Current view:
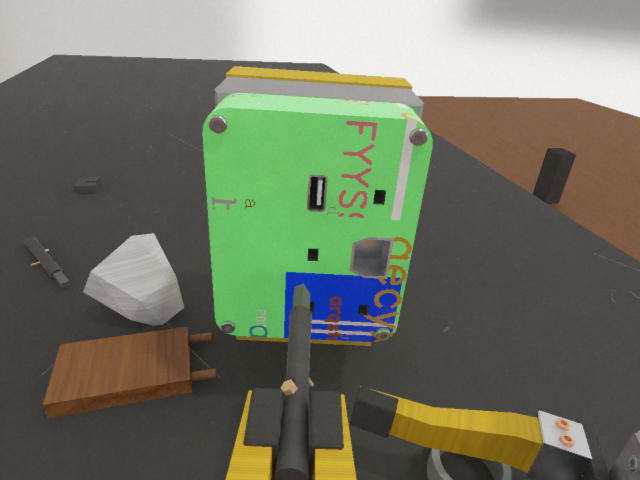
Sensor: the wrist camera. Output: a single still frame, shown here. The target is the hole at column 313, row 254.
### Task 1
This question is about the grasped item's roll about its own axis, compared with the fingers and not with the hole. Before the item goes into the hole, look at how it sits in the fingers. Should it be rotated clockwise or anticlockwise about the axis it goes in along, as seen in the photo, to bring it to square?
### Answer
It should be rotated clockwise.

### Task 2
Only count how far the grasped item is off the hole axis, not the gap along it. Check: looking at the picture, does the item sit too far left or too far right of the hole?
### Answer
Too far left

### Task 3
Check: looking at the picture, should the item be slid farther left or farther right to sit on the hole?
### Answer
Farther right

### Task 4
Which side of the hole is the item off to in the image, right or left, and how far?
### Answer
Left, 3.5 mm

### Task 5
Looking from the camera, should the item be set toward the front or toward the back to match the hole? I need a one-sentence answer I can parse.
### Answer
It should be set toward the front.

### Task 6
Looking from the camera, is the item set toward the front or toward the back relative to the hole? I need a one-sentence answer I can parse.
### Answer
It is set toward the back.

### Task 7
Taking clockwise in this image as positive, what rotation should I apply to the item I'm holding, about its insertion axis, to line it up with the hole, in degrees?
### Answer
+29.3°

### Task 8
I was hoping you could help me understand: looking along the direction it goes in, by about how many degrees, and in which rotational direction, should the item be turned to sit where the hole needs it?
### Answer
29.3° clockwise

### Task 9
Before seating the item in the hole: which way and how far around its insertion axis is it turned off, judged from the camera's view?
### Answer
counterclockwise 29.3°
